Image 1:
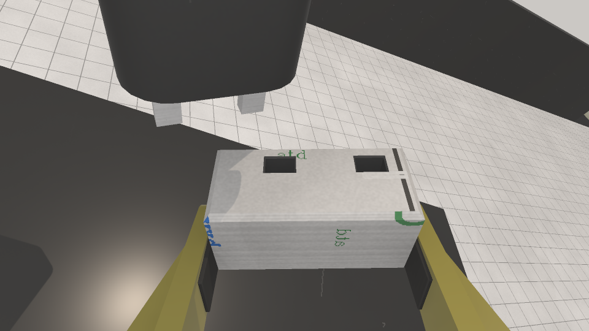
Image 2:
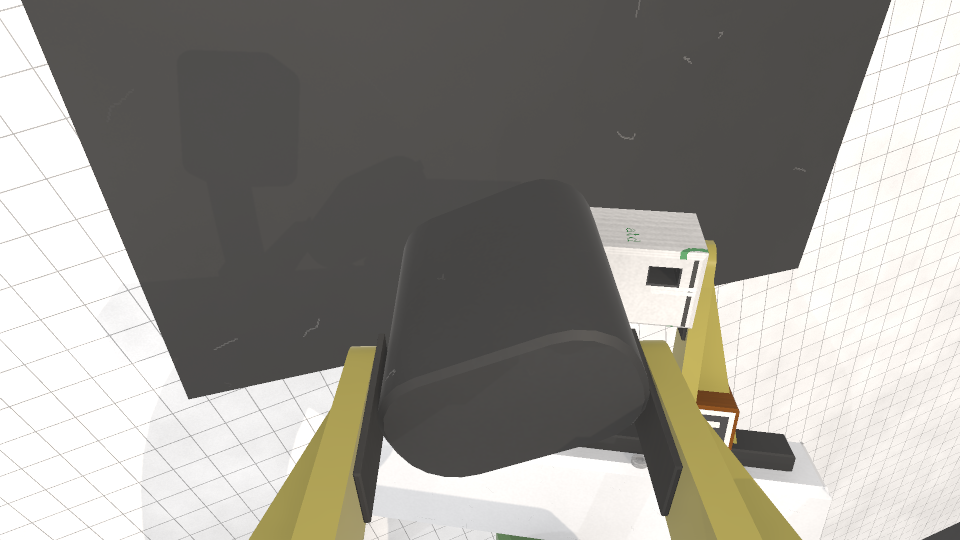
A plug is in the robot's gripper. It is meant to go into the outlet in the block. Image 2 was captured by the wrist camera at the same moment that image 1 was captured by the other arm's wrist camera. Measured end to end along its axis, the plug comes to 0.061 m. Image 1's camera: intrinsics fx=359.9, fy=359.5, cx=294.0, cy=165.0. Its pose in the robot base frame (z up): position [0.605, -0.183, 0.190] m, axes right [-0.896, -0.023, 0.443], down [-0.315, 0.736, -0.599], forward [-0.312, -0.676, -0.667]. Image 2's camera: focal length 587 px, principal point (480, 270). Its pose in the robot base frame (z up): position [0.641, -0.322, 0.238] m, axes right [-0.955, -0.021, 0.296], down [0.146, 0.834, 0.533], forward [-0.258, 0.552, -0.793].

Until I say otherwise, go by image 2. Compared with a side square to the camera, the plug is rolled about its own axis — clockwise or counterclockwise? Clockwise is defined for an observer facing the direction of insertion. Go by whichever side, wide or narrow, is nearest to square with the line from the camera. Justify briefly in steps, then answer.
Across its tip, its midline runs from (441, 229) to (553, 186)
Square to the camera, that would run from (436, 213) to (557, 203)
So it's rolled about 19° counterclockwise
Answer: counterclockwise
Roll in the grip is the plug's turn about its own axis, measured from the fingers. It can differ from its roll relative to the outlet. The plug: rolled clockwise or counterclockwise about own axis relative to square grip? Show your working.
Across its tip, its midline runs from (441, 229) to (553, 186)
Square in the fingers, that would run from (435, 210) to (556, 207)
So it's rolled about 22° counterclockwise
Answer: counterclockwise
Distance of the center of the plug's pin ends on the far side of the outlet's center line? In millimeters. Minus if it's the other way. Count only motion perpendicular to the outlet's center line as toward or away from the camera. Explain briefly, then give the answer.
Image 2: tip at (496, 208), outlet at (617, 273)
Image 1: tip at (211, 115), outlet at (325, 163)
Let g be the gap along the axis, d the offset away from image 2's camera, and s the offset to the right in image 2
s ≈ -30.1 mm
In image 2 it looks -16.8 mm out along the axis: 0.53 g + 0.83 d + 0.16 s = -16.8
In image 1 it looks 10.5 mm out along the axis: 0.7 g - 0.71 d + 0.08 s = 10.5
Solving: g = 2.3 mm, d = -15.9 mm
Answer: -15.9
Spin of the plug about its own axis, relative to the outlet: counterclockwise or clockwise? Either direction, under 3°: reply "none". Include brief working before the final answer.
Across its tip, its midline runs from (441, 229) to (553, 186)
Matched to the outlet, that would run from (435, 210) to (556, 207)
So it's rolled about 22° counterclockwise
Answer: counterclockwise
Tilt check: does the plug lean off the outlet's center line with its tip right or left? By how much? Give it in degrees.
left, 10°
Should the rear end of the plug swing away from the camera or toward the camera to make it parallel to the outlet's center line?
toward
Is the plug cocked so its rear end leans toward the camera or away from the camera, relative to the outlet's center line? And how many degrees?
away, 3°
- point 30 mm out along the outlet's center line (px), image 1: (335, 49)
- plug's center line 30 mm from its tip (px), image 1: (210, 7)
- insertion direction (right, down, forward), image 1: [0.00, 0.69, 0.72]
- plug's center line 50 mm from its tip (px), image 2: (507, 360)
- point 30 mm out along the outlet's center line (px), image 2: (622, 352)
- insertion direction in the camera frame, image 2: [0.16, -0.53, 0.84]
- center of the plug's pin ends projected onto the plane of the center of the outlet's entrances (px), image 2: (497, 204)
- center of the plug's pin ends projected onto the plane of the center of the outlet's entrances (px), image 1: (212, 121)
